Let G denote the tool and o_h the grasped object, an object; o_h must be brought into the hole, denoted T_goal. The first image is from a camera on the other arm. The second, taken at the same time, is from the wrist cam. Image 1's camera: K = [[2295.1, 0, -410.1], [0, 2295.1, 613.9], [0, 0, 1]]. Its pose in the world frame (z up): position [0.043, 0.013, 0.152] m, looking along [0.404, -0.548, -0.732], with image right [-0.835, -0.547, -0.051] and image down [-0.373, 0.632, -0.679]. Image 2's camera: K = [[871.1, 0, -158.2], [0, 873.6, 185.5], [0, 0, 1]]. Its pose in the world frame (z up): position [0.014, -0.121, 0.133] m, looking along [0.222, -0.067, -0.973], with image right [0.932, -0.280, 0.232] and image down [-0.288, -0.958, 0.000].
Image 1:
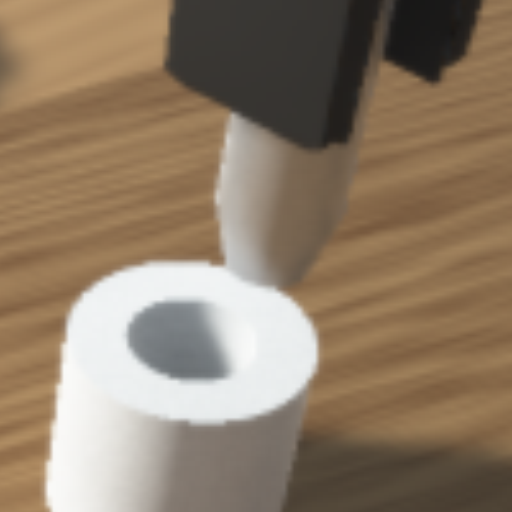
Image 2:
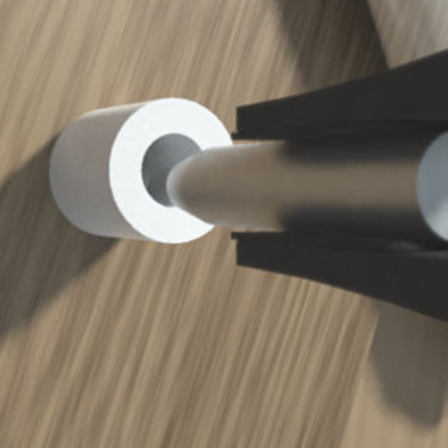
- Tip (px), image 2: (189, 186)
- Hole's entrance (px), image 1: (191, 339)
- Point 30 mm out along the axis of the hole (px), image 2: (332, 166)
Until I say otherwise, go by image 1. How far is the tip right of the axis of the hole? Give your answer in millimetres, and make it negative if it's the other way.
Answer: 5.0
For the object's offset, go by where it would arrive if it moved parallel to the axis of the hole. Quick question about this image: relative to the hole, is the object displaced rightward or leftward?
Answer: It's displaced rightward.
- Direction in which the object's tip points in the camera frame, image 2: [-0.23, 0.00, 0.97]
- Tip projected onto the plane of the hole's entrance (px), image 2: (147, 186)
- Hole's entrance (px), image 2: (174, 170)
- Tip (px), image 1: (267, 262)
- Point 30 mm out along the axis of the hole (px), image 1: (245, 42)
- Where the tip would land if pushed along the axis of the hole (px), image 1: (248, 351)
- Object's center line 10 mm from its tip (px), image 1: (288, 163)
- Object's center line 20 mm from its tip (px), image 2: (298, 186)
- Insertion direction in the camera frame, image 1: [0.05, 0.68, 0.73]
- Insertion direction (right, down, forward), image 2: [-0.23, 0.00, 0.97]
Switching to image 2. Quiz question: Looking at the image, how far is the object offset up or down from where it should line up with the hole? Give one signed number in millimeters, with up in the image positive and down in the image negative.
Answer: -2.2 mm
